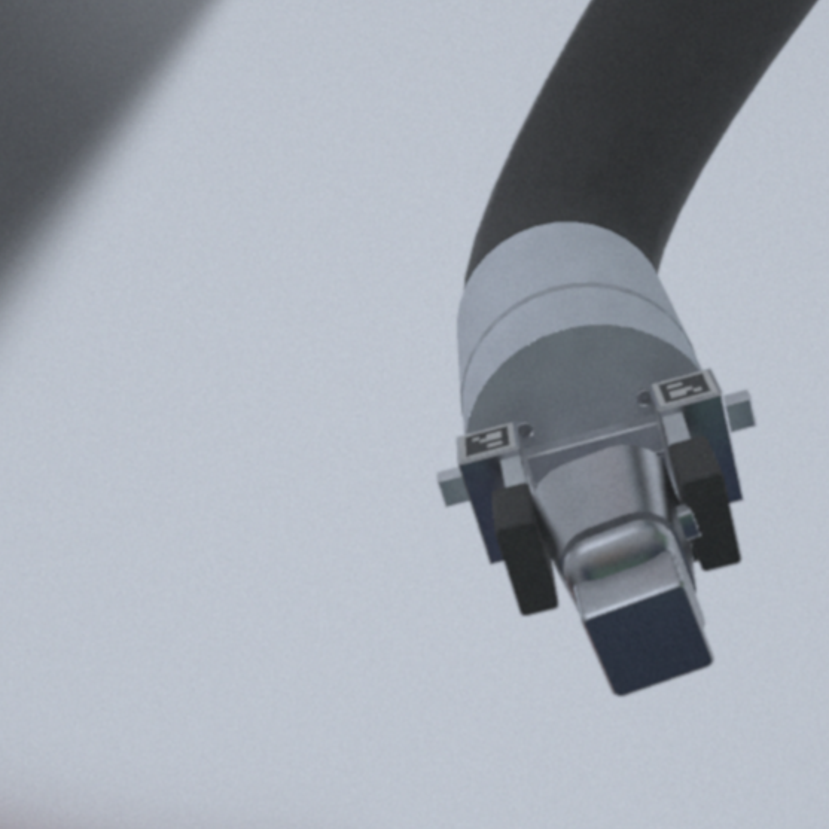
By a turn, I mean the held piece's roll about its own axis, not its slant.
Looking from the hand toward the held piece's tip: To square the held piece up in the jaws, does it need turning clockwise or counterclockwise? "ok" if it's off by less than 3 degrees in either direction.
counterclockwise
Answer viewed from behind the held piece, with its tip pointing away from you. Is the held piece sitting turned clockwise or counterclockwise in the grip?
clockwise
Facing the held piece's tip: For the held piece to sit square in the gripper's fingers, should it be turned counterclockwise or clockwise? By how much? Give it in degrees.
6 degrees clockwise
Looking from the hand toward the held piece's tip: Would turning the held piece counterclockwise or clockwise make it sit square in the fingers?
counterclockwise
